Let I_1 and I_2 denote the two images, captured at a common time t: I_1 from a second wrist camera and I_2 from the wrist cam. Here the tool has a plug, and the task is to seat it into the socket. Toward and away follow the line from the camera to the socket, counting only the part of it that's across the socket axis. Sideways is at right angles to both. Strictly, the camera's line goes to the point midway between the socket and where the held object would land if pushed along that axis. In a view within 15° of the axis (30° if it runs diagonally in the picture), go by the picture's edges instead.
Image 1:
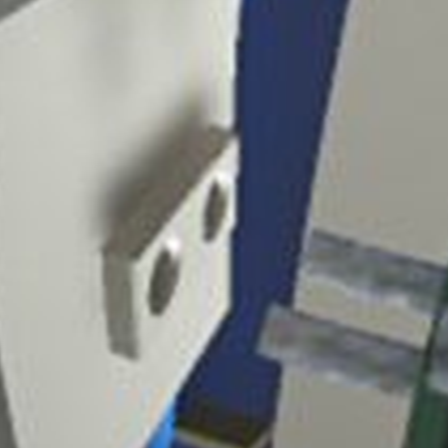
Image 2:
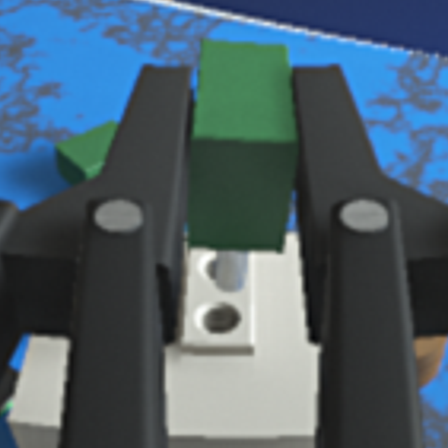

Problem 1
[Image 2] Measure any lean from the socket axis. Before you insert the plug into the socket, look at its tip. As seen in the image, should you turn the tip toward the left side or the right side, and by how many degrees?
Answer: The right side, 4 degrees
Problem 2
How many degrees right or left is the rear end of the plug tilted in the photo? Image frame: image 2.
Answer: 4° right.
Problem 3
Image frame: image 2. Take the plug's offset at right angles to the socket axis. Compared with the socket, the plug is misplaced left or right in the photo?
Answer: Right
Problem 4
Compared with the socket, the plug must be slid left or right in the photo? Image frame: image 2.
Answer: Left
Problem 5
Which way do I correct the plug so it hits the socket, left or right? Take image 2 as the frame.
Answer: left
